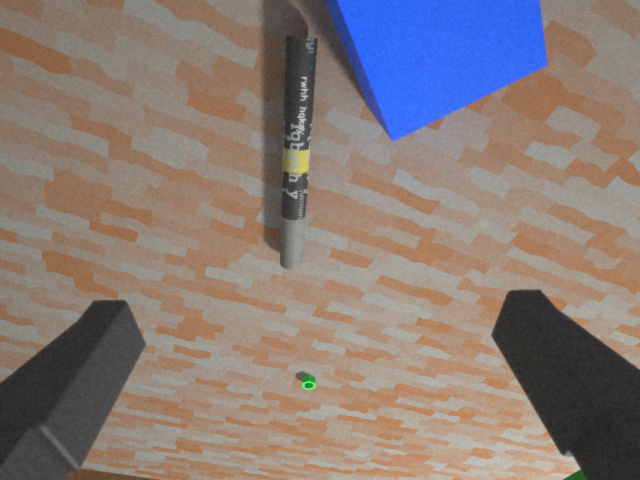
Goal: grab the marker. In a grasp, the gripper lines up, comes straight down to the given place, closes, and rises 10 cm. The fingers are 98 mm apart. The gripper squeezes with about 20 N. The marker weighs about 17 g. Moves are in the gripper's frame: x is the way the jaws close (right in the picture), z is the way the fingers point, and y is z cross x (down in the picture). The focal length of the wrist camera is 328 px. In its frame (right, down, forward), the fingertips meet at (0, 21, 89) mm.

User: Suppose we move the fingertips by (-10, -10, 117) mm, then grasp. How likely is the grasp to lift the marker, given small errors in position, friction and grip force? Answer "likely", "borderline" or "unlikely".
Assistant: unlikely

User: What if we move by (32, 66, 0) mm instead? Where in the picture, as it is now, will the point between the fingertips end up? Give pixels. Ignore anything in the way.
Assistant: (405, 439)

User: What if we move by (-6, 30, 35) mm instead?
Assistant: (305, 307)

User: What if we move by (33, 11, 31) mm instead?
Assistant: (405, 275)

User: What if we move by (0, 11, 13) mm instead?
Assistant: (318, 314)

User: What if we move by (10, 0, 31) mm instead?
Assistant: (345, 251)

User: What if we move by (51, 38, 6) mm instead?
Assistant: (465, 379)

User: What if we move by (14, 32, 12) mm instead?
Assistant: (360, 356)

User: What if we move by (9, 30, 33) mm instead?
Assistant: (340, 310)
